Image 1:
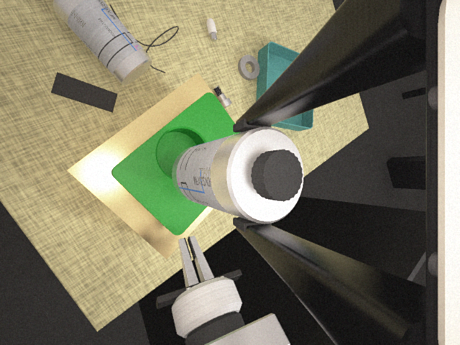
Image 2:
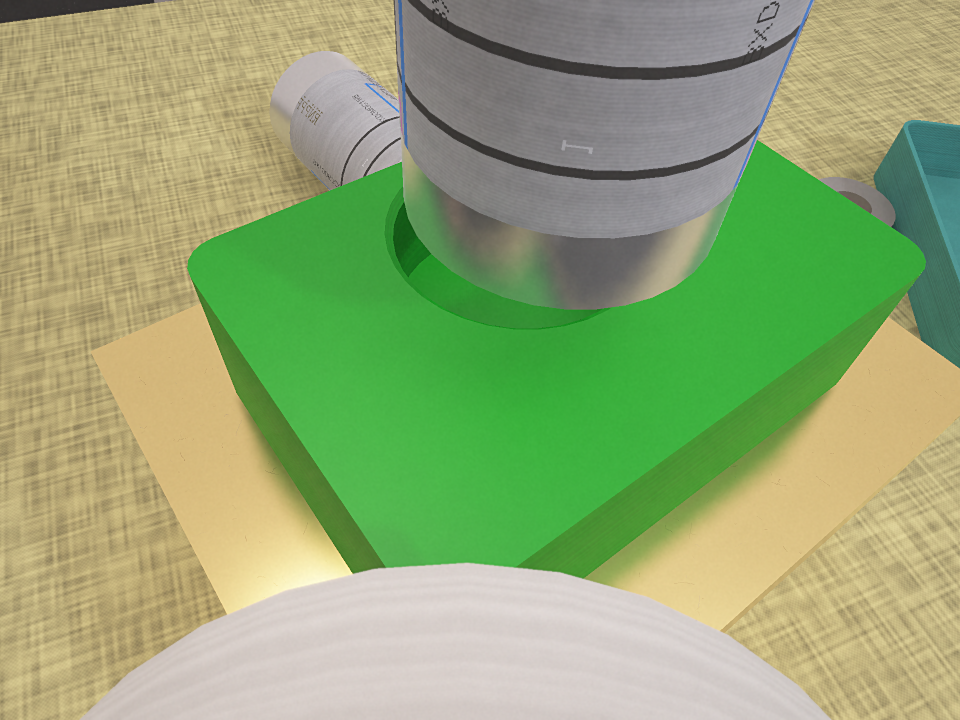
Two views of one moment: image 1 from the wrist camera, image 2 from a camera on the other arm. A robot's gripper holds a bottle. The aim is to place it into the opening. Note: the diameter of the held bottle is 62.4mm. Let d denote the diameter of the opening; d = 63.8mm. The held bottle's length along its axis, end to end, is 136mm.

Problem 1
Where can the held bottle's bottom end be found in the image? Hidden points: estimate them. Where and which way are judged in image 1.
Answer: (199, 174)
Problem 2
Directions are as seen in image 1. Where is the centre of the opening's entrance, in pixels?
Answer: (184, 154)
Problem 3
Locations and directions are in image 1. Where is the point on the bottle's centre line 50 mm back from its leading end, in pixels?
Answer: (219, 174)
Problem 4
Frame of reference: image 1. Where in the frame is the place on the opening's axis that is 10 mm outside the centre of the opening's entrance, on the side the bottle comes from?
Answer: (186, 153)
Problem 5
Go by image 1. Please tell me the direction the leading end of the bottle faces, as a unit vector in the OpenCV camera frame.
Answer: [-0.49, 0.00, 0.87]
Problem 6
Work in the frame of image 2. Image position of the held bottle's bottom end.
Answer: (559, 200)
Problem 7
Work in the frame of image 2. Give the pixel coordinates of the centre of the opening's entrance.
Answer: (517, 228)
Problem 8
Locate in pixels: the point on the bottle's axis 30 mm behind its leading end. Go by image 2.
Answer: (583, 60)
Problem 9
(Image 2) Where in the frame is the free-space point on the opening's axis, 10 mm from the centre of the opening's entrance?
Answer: (521, 197)
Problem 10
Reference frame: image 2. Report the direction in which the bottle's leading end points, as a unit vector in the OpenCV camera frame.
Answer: [-0.05, 0.61, 0.79]
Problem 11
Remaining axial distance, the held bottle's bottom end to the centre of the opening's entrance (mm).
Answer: 30.1 mm
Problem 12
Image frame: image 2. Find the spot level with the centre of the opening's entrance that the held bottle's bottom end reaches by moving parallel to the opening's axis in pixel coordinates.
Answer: (542, 300)
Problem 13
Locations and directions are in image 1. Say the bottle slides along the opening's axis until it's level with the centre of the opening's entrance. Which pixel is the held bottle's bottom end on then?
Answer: (190, 173)
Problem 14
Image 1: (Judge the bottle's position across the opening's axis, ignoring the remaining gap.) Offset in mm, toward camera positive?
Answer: -4.8 mm
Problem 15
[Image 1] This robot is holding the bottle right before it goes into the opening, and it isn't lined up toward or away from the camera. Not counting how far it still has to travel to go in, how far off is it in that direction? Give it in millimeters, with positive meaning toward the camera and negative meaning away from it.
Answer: -4.8 mm
